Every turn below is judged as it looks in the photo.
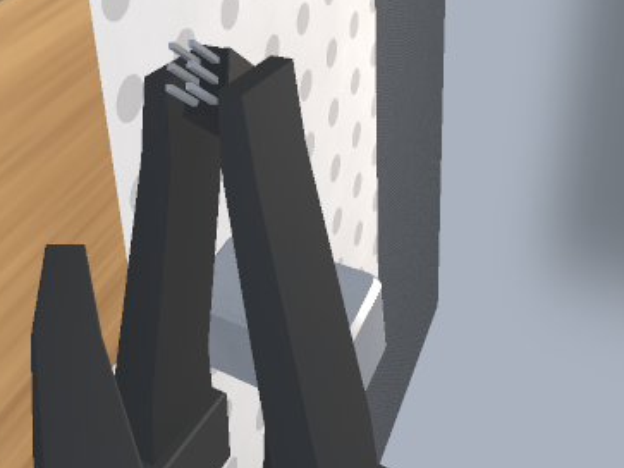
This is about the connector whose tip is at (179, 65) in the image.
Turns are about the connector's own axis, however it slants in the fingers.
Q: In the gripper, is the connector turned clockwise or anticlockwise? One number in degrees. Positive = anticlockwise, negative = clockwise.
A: 14

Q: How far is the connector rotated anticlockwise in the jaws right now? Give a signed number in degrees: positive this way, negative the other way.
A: 14

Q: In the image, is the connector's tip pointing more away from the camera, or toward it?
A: Toward
